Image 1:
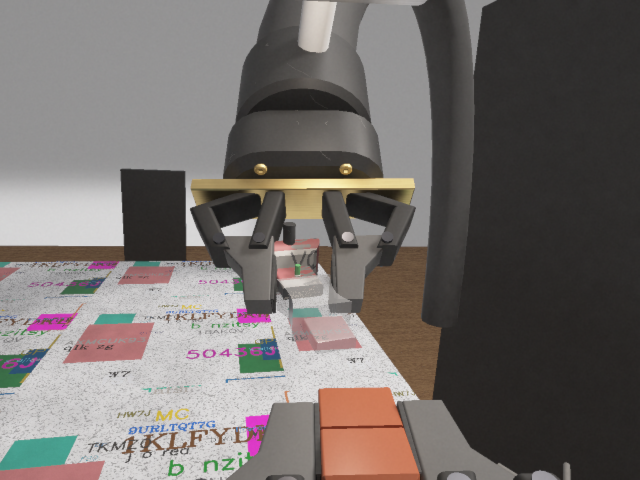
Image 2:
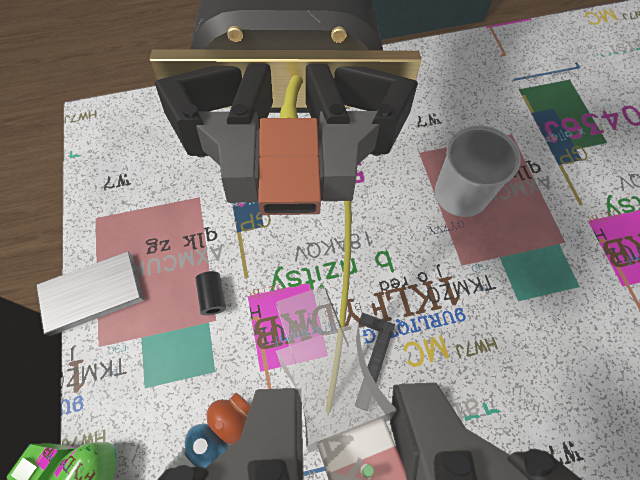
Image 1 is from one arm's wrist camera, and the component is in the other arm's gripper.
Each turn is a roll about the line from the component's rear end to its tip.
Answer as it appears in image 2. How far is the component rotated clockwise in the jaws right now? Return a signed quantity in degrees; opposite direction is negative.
-3.3
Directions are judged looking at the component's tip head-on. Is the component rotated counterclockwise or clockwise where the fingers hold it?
Clockwise
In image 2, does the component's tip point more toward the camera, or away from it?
Away
